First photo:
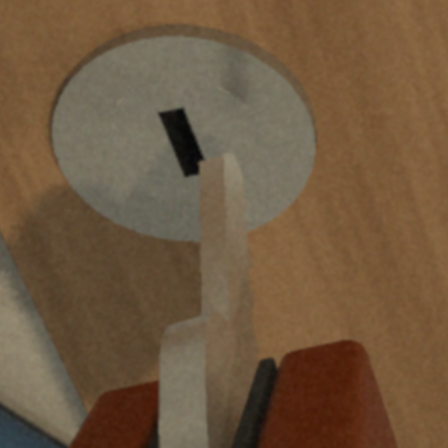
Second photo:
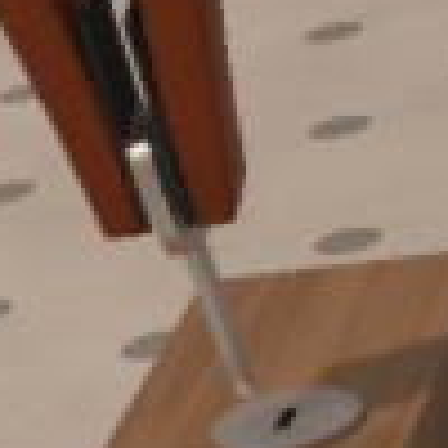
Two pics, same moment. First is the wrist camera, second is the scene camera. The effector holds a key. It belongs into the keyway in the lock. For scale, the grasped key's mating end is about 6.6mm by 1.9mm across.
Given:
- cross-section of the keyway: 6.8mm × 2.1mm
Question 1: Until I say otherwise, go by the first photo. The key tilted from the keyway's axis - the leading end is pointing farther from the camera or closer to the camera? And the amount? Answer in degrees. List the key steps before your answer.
Leading end at (225, 165)
20 mm back along its center line: (232, 352)
If it were straight, that would be at (191, 359)
The difference has a component of 10.7 px closer to the camera
At about 10.72 px/mm, that's 10.7 / 10.72 = 1.0 mm
Its back end leans asin(1.0 / 20) = 3° that way, so its leading end points farther from the camera
So: Farther, 3°
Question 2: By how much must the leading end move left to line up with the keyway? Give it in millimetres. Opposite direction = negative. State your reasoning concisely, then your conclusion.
Leading end at (225, 165), keyway at (184, 142)
Gap along the axis ≈ 4.4 mm
Pushed straight in, it lands at (231, 128)
Its miss has a component of 44.0 px right
Scale that way ≈ 12.72 px/mm
Offset = 44.0 / 12.72 = 3.5 mm
So: 3.5
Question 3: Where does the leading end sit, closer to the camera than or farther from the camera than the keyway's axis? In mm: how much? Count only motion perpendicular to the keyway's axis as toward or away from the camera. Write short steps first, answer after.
The first photo: leading end at (225, 165), keyway at (184, 142)
The second photo: leading end at (249, 393), keyway at (285, 418)
Let g be the gap along the axis, d the offset away from the first photo's camera, and s the offset to the right in the first photo
s ≈ 3.5 mm
In the first photo it looks 1.1 mm out along the axis: 0.65 g + 0.76 d - 0.01 s = 1.1
In the second photo it looks 4.4 mm out along the axis: 0.93 g + 0.27 d + 0.25 s = 4.4
Solving: g = 4.5 mm, d = -2.3 mm
So: Closer, 2.3 mm
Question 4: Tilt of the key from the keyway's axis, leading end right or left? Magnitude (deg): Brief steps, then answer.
Leading end at (225, 165)
20 mm back along its center line: (232, 352)
If it were straight, that would be at (191, 359)
The difference has a component of 38.1 px right
At about 14.81 px/mm, that's 38.1 / 14.81 = 2.6 mm
Its back end leans asin(2.6 / 20) = 7° that way, so its leading end points left
So: Left, 7°
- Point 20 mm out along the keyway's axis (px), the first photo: (146, 327)
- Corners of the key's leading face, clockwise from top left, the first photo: (209, 159), (232, 151), (241, 170), (217, 178)
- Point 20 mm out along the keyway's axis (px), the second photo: (255, 283)
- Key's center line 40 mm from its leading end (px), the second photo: (149, 123)
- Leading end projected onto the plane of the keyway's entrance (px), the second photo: (256, 423)
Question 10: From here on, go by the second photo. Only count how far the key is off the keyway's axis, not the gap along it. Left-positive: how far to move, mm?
-4.0 mm
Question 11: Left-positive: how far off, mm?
4.0 mm
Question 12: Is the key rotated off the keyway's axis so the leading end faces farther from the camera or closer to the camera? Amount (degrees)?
Closer, 3°
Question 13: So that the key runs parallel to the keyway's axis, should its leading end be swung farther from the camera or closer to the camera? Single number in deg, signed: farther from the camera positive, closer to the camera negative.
3
